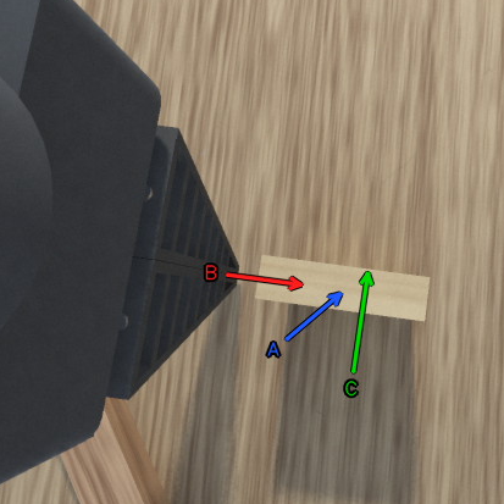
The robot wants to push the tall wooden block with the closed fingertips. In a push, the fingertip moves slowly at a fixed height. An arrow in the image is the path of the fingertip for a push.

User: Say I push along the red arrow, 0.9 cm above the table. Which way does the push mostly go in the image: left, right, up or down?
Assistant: right

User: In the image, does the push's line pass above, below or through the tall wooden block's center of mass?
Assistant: Through it

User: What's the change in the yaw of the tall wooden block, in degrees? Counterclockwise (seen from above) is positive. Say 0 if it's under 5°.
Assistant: 0
